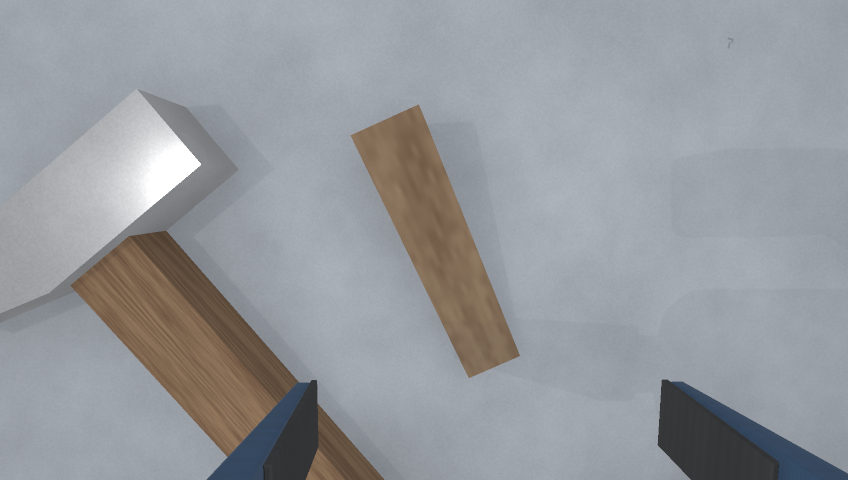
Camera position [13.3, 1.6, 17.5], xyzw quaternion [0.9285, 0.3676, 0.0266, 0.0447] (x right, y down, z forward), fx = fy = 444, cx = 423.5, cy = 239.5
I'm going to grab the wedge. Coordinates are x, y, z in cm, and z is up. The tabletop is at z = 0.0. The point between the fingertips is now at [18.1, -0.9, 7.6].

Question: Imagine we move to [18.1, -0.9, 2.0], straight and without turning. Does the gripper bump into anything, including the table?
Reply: No.

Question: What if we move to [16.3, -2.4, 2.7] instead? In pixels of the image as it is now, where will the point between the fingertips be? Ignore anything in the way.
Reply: [399, 339]

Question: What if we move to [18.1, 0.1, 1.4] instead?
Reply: [480, 313]

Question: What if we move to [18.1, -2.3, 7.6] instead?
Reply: [447, 455]

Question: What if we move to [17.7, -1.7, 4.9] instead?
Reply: [445, 377]

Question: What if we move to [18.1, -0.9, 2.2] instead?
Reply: [464, 338]

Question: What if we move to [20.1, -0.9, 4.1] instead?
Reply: [517, 400]

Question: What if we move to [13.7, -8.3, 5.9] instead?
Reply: [177, 467]
